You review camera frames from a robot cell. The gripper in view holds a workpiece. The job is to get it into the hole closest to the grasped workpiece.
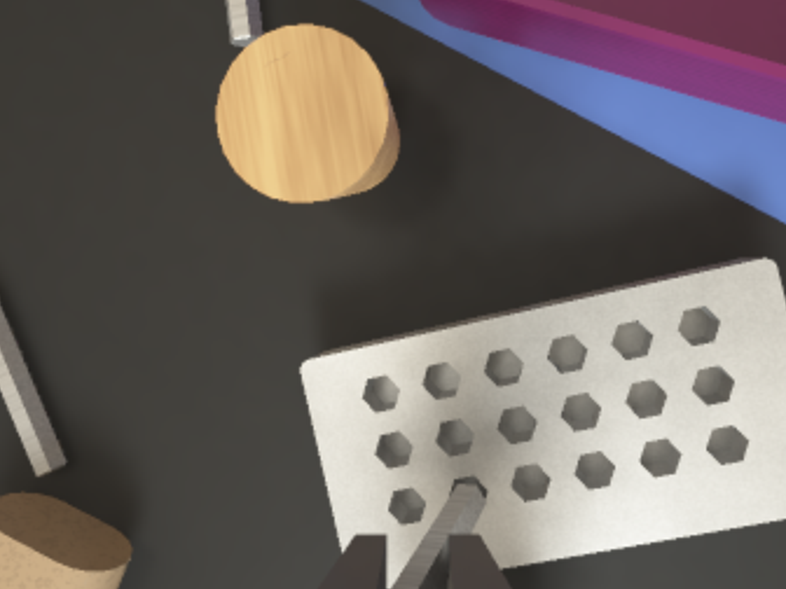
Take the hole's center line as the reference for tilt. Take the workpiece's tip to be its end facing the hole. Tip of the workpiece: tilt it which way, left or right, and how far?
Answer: 6° to the left
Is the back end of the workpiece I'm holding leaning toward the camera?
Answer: No.
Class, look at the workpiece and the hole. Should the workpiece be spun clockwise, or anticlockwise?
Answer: anticlockwise
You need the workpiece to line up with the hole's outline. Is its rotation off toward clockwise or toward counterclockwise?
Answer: It's off toward clockwise.
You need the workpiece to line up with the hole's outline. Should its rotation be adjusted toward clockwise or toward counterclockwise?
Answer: It should be adjusted toward counterclockwise.
